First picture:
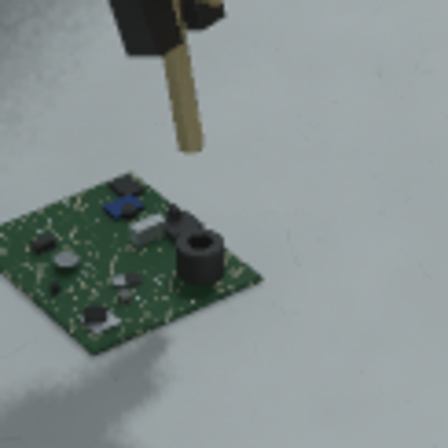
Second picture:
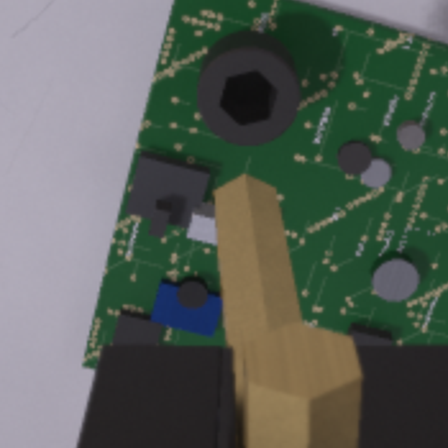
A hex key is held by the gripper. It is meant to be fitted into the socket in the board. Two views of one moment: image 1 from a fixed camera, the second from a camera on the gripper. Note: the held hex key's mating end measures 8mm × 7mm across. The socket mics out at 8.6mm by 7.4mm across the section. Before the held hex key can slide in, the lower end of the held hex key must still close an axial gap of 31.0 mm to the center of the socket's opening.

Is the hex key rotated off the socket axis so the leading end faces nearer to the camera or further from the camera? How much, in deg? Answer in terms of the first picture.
1° nearer
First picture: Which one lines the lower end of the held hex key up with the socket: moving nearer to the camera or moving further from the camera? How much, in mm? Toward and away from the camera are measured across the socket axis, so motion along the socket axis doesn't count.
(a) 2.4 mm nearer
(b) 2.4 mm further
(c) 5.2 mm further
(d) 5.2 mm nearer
a
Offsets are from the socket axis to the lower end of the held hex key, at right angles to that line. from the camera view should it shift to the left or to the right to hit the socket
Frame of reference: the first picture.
to the right
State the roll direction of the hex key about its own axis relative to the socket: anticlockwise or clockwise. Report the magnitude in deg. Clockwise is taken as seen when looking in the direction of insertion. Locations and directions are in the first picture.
16° anticlockwise
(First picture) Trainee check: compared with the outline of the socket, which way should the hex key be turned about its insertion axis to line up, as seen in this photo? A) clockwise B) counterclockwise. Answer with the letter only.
A
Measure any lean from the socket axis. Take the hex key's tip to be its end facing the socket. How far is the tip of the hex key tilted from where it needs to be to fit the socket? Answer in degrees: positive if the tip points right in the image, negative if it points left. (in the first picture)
+7°
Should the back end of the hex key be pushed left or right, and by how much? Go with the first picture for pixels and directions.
Right, 7°
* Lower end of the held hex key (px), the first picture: (191, 148)
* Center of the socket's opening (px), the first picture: (200, 241)
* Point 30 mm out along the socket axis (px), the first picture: (198, 155)
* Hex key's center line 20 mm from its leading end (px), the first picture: (181, 87)
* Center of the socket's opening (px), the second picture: (248, 98)
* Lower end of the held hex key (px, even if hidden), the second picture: (245, 203)
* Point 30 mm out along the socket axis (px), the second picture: (250, 174)
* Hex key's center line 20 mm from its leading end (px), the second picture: (259, 302)
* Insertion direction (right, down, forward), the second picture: [-0.04, -0.42, 0.91]
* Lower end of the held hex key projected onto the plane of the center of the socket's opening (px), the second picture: (244, 119)
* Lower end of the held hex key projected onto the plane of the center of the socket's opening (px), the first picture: (193, 237)
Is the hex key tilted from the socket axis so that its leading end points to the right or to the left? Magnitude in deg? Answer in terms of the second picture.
4° left
